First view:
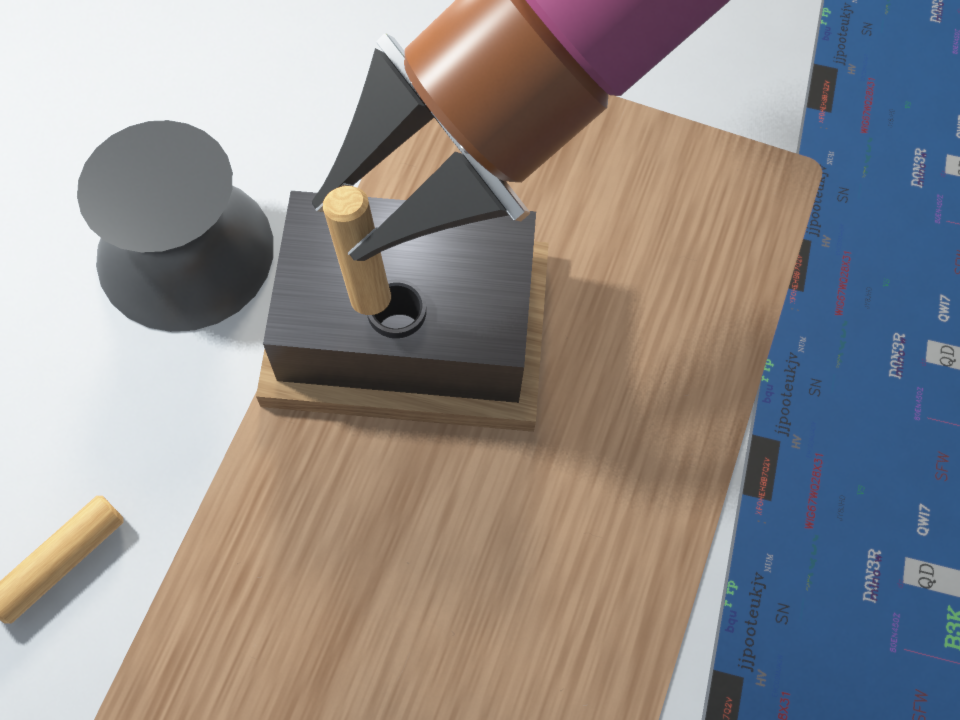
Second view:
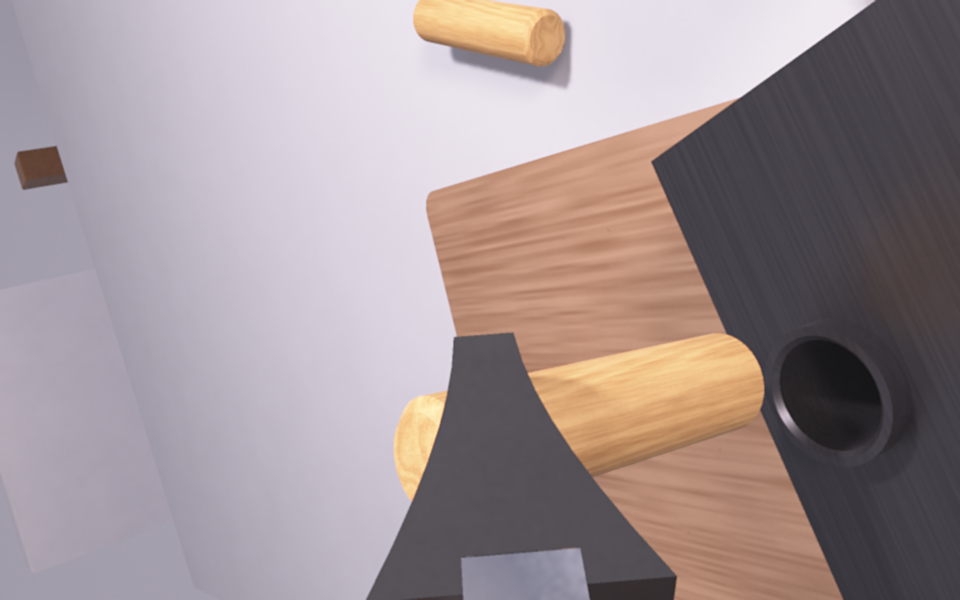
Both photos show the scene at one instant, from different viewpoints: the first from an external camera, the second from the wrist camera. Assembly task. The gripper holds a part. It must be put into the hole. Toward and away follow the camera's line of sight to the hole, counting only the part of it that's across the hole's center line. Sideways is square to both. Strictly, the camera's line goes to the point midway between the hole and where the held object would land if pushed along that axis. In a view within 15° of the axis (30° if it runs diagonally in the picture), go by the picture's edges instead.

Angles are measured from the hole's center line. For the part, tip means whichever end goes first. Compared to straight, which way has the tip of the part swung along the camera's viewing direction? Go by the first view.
Toward the camera
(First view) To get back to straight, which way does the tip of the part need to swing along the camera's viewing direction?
Away from the camera
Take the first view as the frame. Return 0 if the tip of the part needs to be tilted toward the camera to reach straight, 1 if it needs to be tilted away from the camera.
1
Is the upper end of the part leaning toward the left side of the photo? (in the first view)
Yes
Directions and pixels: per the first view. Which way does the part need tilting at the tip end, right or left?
Left
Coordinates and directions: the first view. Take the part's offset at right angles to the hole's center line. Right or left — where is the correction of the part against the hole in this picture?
Right
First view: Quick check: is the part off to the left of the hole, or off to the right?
It's off to the left.
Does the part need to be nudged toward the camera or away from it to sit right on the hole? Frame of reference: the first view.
Away from it
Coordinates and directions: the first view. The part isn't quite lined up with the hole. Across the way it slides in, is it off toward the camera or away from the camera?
toward
